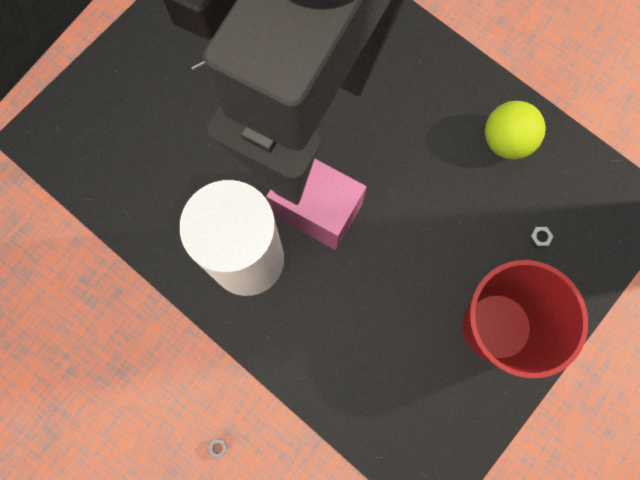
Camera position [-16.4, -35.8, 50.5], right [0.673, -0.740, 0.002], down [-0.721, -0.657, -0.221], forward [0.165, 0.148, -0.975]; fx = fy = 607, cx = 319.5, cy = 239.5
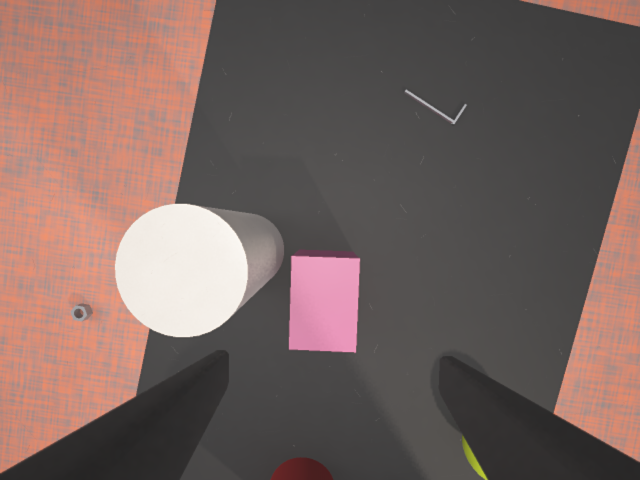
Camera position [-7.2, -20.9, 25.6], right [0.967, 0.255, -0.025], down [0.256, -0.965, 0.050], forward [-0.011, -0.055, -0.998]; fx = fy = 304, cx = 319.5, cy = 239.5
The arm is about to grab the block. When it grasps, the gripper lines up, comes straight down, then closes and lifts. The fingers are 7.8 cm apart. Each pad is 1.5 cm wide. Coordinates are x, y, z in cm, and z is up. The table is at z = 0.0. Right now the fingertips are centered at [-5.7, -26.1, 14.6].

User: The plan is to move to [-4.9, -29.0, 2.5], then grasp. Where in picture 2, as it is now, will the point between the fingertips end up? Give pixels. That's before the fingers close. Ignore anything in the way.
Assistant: [329, 333]

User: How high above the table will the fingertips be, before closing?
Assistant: 2.5 cm

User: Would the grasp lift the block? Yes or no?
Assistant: Yes
